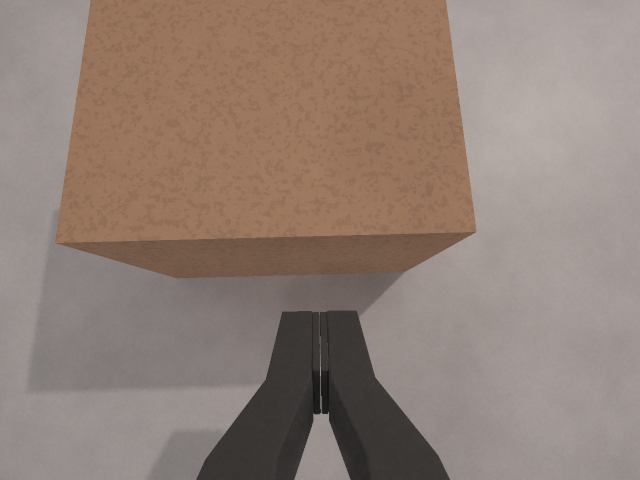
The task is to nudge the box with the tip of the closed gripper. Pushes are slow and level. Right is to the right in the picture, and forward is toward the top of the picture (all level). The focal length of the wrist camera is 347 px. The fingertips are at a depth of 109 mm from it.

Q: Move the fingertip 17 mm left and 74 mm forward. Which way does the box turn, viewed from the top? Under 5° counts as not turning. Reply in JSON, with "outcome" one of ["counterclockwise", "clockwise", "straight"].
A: {"outcome": "straight"}

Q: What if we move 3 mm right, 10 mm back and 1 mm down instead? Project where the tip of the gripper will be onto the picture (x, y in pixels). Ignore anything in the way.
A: (329, 365)

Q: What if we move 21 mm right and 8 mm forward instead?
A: (386, 306)
